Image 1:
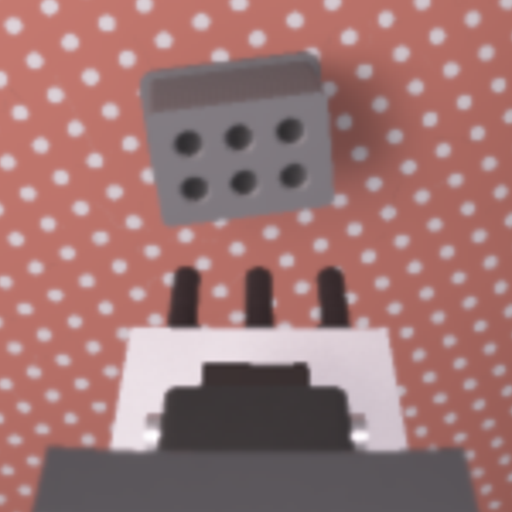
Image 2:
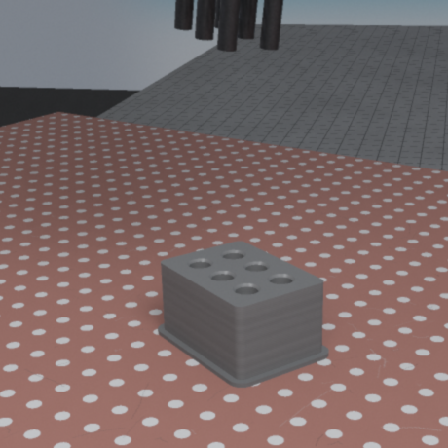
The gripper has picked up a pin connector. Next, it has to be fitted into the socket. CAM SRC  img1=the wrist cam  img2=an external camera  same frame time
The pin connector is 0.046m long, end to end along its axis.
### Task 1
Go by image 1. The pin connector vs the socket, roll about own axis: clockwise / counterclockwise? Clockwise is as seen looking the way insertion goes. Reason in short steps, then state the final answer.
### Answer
Across its tip, its midline runs from (178, 304) to (338, 305)
Matched to the socket, that would run from (179, 310) to (338, 299)
So it's rolled about 5° clockwise
Answer: clockwise
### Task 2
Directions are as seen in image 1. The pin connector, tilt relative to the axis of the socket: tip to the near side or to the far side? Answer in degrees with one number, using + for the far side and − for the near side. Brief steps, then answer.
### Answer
If it were straight, the pin connector would be seen about 35° from end-on
It's seen about 38° from end-on
Its back end leans 38 - 35 = 3° to the far side, so its tip points to the near side
Answer: -3
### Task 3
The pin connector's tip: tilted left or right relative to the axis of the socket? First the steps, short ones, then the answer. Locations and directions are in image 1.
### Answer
Tip at (258, 305)
10 mm back along its center line: (258, 343)
If it were straight, that would be at (264, 340)
The difference has a component of 6.9 px left
At about 6.19 px/mm, that's 6.9 / 6.19 = 1.1 mm
Its back end leans asin(1.1 / 10) = 6° that way, so its tip points right
Answer: right
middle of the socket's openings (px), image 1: (242, 161)
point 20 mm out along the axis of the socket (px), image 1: (250, 201)
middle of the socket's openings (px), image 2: (239, 271)
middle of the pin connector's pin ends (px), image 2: (224, 38)
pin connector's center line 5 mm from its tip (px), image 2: (226, 18)
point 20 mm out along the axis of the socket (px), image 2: (238, 205)
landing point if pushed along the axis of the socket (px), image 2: (230, 277)
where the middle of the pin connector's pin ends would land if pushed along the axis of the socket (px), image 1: (229, 143)
